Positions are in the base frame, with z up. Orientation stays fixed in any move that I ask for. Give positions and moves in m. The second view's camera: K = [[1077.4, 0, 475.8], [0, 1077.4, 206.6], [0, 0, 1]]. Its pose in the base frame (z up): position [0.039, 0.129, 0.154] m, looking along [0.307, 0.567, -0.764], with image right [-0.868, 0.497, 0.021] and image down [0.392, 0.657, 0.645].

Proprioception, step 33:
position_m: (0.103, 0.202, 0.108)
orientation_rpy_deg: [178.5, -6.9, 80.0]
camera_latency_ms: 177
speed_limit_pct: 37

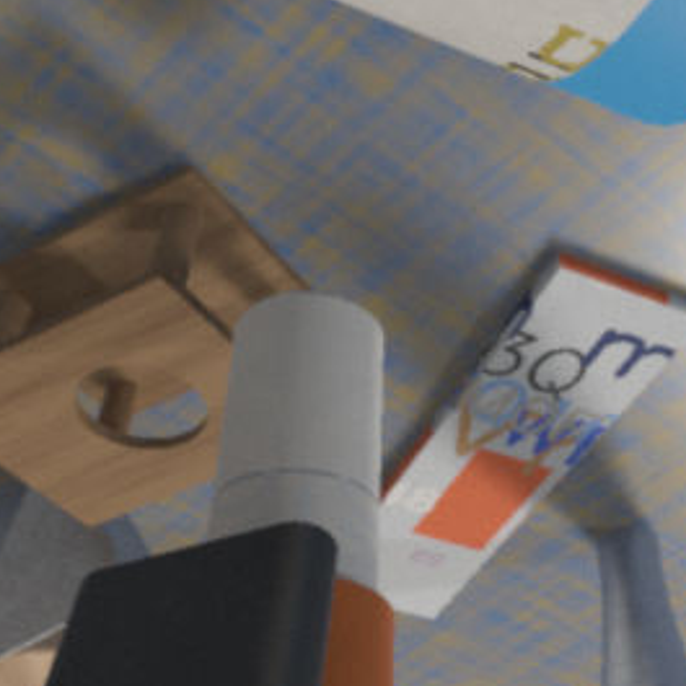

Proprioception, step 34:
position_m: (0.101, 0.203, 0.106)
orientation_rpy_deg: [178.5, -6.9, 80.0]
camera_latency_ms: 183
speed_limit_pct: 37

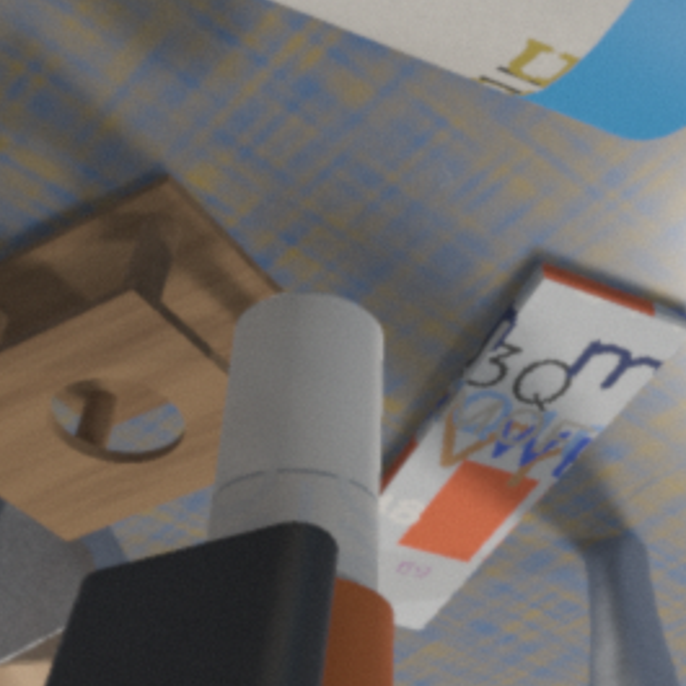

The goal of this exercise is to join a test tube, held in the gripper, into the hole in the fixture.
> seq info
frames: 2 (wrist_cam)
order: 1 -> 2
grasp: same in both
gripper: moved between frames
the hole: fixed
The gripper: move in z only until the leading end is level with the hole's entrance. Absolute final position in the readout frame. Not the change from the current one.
(0.101, 0.203, 0.102)
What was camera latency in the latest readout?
183 ms
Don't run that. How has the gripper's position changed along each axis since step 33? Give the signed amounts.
(-0.002, 0.001, -0.002)
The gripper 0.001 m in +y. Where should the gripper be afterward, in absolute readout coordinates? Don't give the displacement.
(0.101, 0.204, 0.106)
